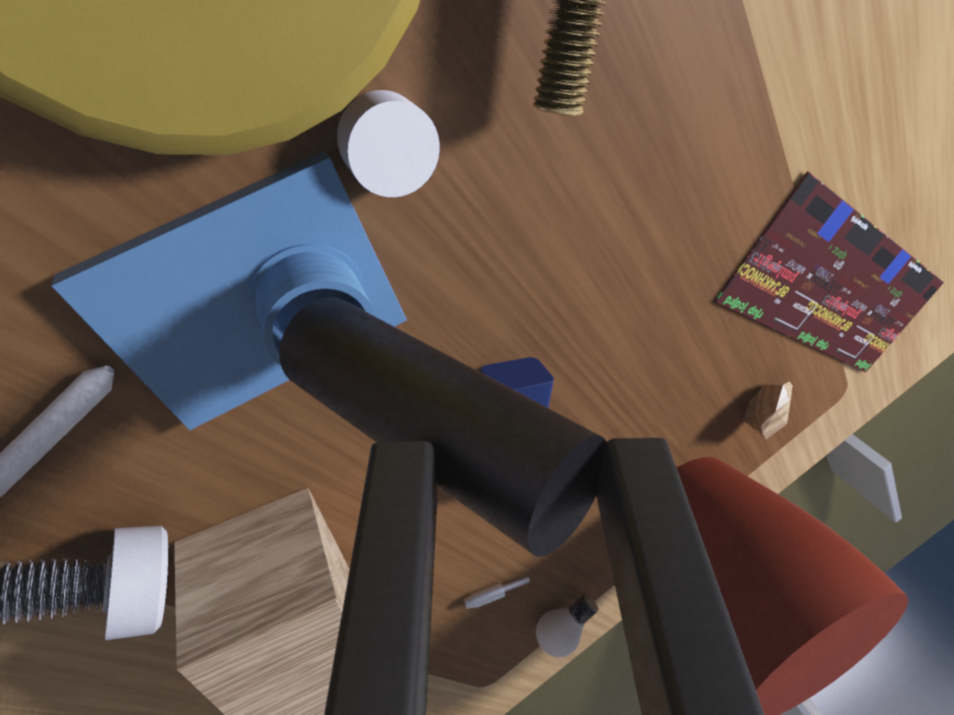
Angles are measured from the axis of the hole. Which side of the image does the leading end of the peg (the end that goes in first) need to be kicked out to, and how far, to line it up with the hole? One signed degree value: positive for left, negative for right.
-24°
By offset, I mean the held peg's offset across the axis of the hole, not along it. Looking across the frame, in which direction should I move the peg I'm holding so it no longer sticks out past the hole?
To the right.
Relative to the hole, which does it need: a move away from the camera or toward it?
away
